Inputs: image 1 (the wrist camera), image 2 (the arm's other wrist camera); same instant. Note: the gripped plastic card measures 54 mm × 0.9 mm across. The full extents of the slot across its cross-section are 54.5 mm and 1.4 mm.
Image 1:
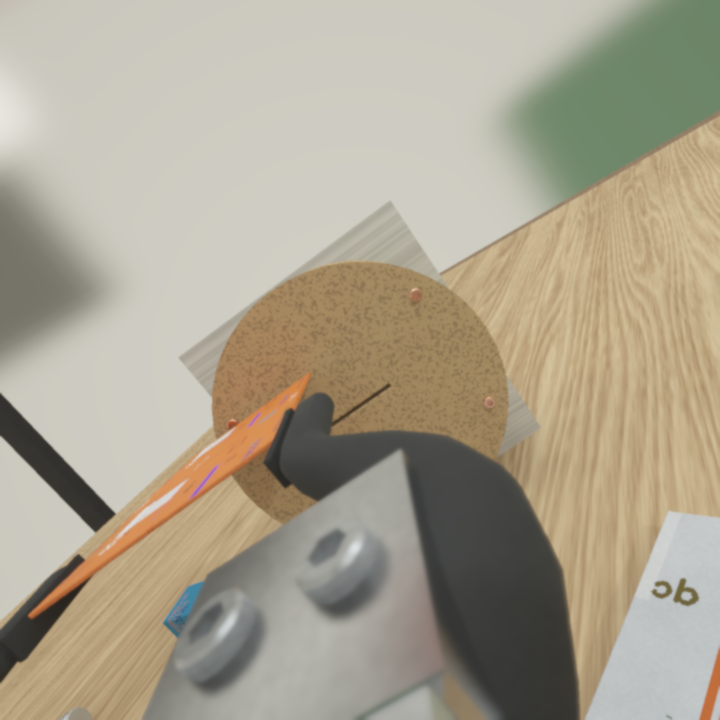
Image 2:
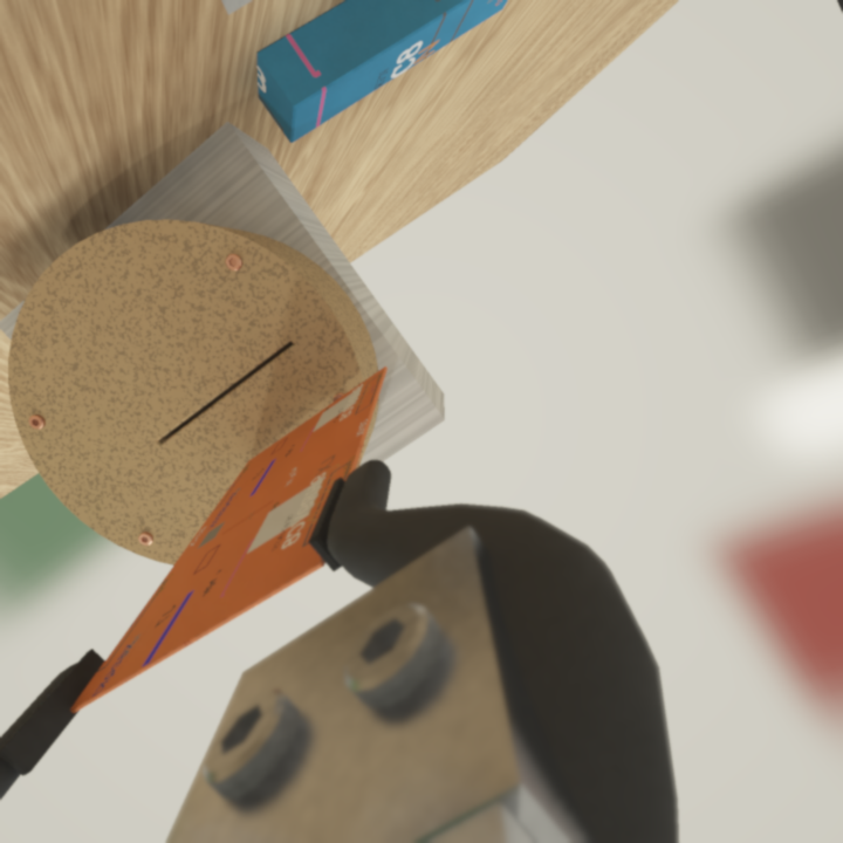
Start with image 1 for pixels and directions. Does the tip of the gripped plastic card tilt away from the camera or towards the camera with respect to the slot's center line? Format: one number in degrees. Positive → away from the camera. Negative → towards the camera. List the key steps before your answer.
Tip at [250, 416]
50 mm back along its center line: [211, 461]
If it were straight, that would be at [210, 485]
The difference has a component of 23.0 px towards the camera
At about 3.59 px/mm, that's 23.0 / 3.59 = 6.4 mm
Its tail end leans asin(6.4 / 50) = 7° that way, so its tip points away from the camera
So: +7
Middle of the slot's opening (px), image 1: [330, 426]
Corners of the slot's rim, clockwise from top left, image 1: [273, 463], [386, 385], [389, 388], [275, 466]
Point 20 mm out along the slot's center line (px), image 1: [328, 449]
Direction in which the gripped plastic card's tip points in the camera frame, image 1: [-0.04, -0.09, 1.00]
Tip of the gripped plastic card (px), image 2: [315, 416]
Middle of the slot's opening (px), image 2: [223, 394]
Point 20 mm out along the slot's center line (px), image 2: [194, 412]
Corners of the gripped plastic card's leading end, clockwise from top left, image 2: [252, 458], [381, 368], [383, 370], [254, 460]
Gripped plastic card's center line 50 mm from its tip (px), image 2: [261, 510]
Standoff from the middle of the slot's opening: 3.6 mm
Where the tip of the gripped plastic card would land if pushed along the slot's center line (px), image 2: [317, 413]
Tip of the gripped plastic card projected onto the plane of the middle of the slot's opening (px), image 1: [252, 413]
